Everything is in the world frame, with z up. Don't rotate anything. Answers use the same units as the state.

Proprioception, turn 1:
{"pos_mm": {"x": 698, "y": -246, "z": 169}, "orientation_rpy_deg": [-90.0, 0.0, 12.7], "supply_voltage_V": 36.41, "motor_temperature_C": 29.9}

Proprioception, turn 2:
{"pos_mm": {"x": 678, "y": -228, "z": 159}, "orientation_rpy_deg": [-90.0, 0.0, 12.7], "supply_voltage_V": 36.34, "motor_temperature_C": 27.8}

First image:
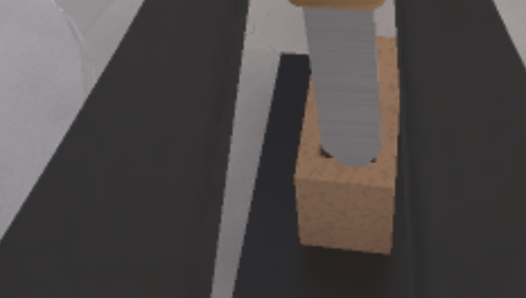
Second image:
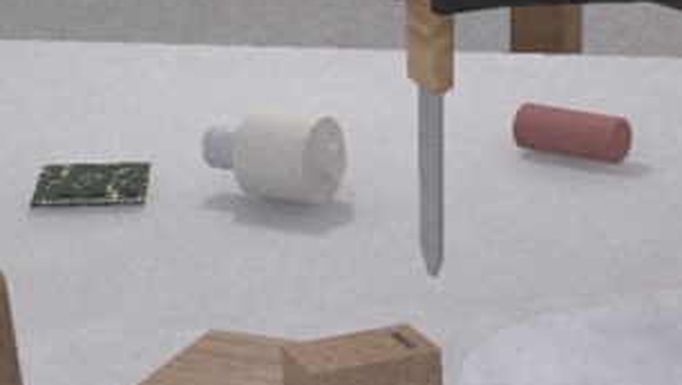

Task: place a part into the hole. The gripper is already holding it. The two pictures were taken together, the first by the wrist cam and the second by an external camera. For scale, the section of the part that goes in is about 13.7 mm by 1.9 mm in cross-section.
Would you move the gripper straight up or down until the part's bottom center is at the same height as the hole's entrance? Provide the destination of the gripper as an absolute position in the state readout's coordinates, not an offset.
{"x": 678, "y": -228, "z": 140}

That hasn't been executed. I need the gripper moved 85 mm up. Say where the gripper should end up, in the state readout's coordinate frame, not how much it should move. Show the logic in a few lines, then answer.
Now at {"x": 678, "y": -228, "z": 159}
Move by {"x": 0, "y": 0, "z": 85}
x: 678 + 0 = 678
y: -228 + 0 = -228
z: 159 + 85 = 244
=> {"x": 678, "y": -228, "z": 244}

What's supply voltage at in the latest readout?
36.34 V
